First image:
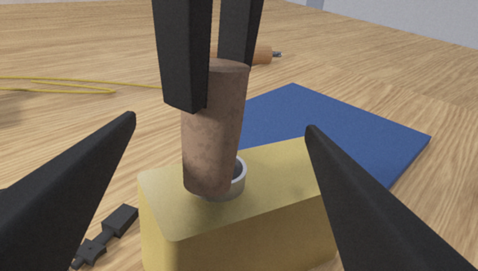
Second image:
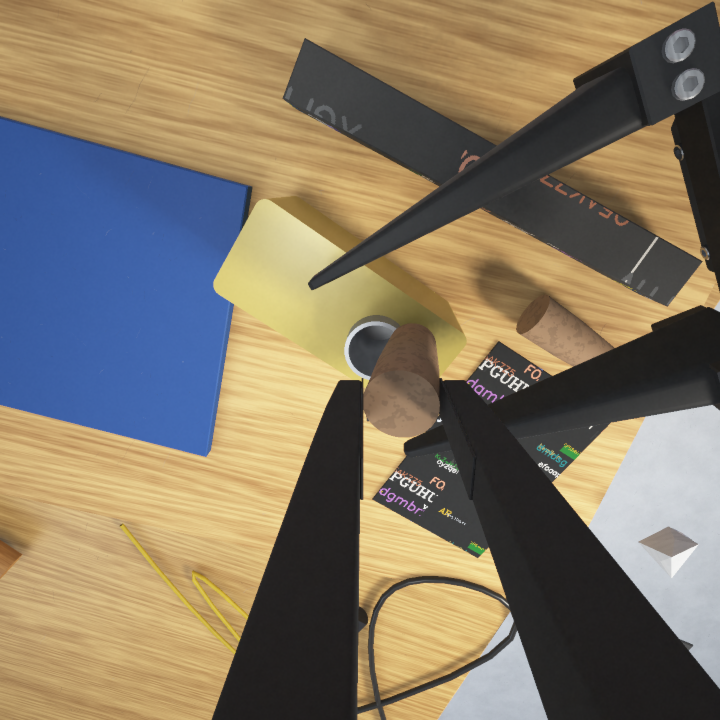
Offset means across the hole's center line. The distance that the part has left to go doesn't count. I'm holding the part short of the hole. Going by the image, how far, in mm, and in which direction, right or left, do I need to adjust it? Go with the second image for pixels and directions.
14 mm, left
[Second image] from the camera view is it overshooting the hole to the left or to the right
to the right
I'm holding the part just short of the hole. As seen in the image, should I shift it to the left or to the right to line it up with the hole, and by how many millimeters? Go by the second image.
To the left, 14 mm
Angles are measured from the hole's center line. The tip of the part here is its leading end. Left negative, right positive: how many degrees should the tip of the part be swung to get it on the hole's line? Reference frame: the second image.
-7°
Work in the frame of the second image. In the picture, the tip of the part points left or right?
right
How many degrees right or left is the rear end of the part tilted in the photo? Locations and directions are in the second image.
7° left.
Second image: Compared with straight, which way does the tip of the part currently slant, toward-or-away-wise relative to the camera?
Toward the camera
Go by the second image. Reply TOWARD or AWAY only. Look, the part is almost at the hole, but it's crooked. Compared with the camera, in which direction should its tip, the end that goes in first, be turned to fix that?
AWAY
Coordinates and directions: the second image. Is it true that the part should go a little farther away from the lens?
Yes
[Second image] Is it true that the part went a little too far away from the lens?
No
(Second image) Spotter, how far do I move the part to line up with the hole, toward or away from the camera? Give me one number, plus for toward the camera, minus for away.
-3 mm
